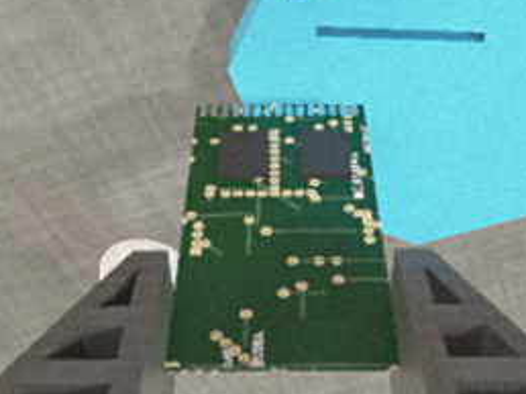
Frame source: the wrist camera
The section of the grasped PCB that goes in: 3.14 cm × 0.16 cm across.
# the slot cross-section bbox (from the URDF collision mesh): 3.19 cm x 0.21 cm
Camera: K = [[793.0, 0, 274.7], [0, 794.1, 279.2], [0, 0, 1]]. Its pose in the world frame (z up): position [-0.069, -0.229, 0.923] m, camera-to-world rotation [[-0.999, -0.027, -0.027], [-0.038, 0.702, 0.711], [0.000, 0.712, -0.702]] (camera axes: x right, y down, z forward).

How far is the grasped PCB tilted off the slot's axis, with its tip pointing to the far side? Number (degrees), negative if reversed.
0
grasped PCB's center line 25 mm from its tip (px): [280, 191]
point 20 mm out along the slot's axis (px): [413, 94]

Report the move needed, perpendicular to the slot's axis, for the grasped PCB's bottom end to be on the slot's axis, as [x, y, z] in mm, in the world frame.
[-22.1, -11.1, 0.0]

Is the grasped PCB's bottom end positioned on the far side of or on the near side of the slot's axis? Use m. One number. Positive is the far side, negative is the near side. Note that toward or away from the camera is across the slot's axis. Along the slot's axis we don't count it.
0.0067

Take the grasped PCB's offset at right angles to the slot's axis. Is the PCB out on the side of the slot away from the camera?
Yes
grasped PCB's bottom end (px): [280, 107]
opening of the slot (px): [400, 35]

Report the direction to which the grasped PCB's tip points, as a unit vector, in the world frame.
[0.00, 0.00, -1.00]
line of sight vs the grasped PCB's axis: 33°
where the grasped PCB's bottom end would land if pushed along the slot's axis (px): [280, 84]

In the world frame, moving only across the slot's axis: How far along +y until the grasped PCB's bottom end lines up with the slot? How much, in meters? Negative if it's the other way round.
-0.0111
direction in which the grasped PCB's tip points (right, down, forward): [0.00, -0.71, 0.70]

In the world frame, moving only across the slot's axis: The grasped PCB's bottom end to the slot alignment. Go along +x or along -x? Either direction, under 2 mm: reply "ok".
-x
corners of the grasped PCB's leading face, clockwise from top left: [197, 104], [363, 102], [363, 110], [197, 111]
